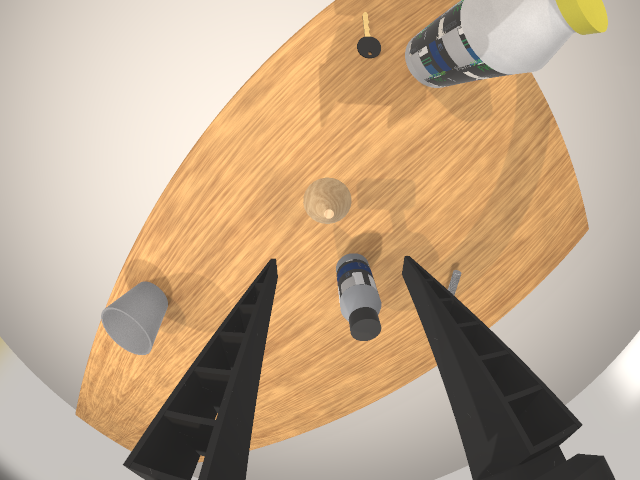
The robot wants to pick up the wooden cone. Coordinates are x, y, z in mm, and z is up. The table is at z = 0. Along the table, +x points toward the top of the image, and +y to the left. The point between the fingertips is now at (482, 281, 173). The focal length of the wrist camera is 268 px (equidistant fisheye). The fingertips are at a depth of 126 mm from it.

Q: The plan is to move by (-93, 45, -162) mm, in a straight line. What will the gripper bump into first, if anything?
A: Nothing
